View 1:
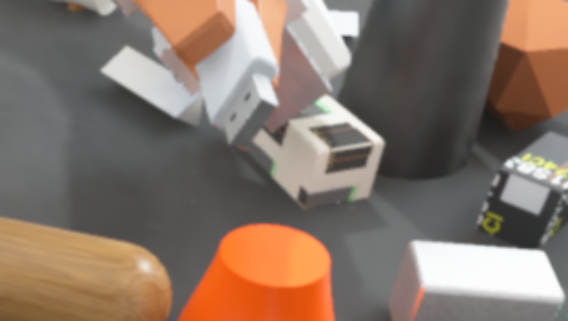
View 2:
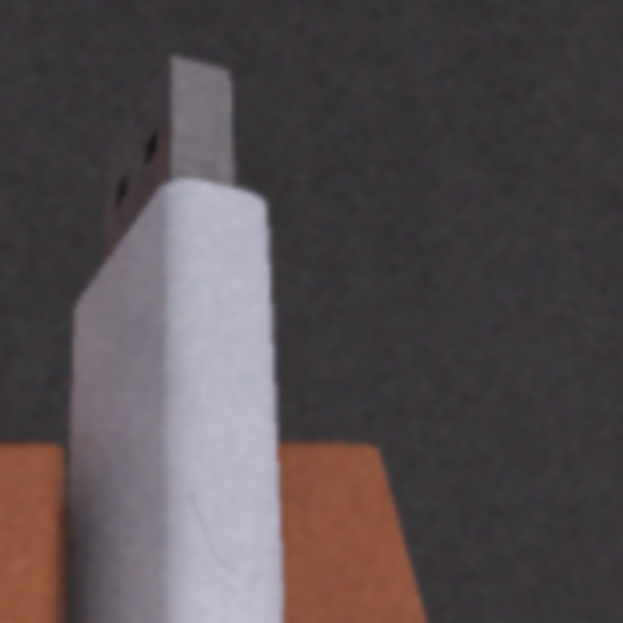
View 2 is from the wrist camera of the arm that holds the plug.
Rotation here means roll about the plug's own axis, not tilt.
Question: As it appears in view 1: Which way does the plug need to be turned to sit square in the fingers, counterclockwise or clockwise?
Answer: clockwise
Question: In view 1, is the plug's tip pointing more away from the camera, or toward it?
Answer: toward
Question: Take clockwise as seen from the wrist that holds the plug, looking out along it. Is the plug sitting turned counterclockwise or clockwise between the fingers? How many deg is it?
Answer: 22.8° clockwise
